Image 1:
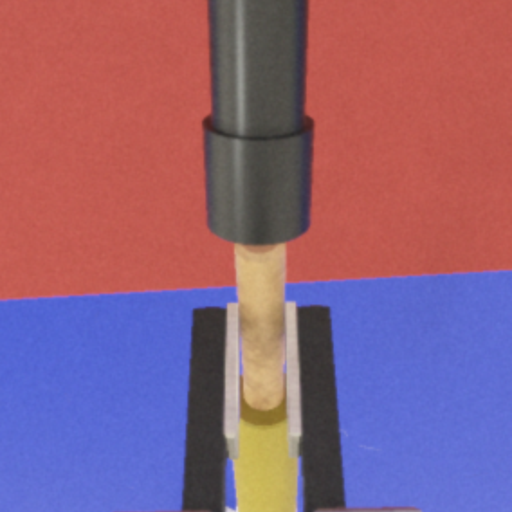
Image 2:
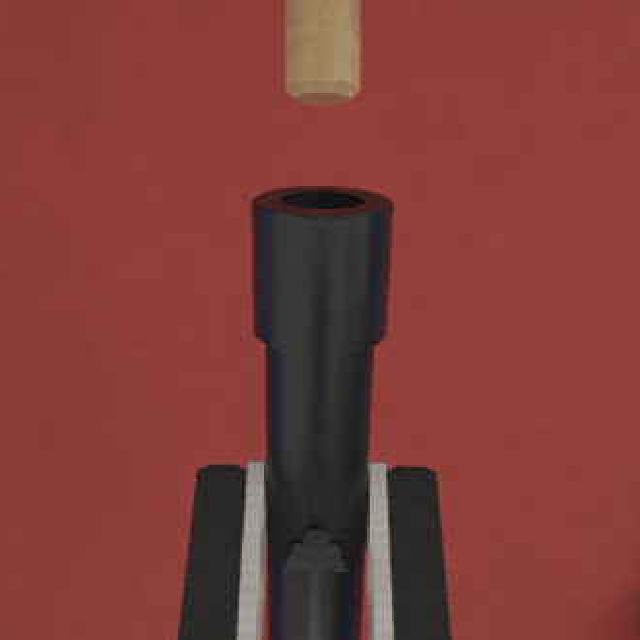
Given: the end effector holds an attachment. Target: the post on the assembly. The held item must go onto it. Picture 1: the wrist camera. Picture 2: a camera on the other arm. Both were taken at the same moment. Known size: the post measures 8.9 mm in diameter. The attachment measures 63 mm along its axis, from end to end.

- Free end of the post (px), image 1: (259, 239)
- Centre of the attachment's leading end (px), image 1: (258, 223)
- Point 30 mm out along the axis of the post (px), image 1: (255, 83)
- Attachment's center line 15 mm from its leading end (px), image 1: (258, 123)
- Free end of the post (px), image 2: (322, 99)
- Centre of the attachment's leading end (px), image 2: (322, 199)
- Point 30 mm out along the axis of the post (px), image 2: (322, 347)
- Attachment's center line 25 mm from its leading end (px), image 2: (318, 405)
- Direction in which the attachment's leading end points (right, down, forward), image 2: [0.02, -0.93, -0.37]
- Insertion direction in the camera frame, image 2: [0.00, -1.00, -0.06]
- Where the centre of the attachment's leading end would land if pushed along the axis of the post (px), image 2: (322, 77)
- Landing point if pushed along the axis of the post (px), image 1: (260, 283)

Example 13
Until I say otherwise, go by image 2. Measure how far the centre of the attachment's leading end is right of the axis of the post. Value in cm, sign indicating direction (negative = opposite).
0.0

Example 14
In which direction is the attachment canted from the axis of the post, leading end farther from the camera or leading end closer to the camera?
Closer

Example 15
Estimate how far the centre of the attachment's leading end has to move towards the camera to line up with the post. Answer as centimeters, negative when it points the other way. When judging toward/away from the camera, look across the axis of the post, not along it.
-1.0
